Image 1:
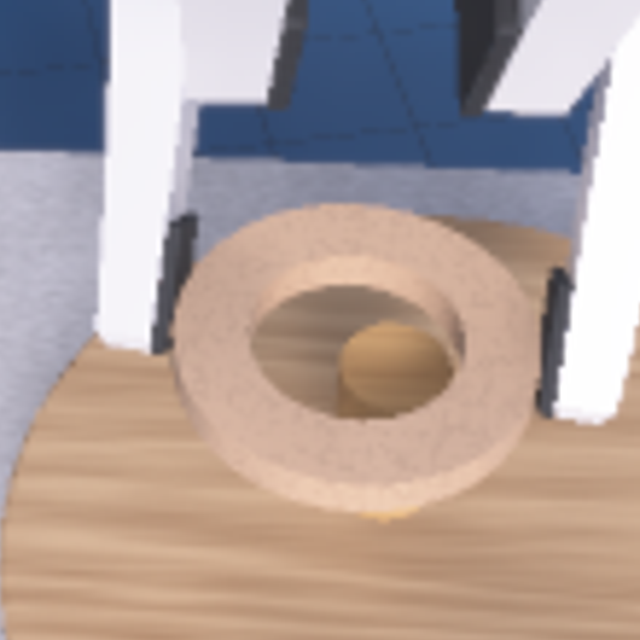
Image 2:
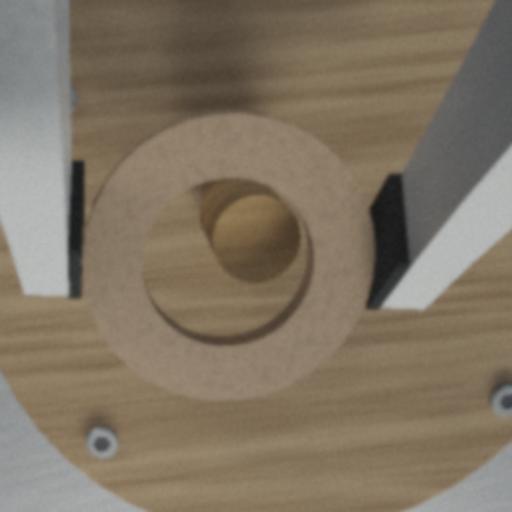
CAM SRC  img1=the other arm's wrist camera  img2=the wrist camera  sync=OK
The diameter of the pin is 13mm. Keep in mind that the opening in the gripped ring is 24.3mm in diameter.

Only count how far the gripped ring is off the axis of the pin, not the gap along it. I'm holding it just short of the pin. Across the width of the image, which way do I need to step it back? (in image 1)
To the right.

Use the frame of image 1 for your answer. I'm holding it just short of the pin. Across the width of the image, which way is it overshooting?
To the left.

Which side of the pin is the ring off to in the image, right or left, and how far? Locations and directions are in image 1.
Left, 4.9 mm

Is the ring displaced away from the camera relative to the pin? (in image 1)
No
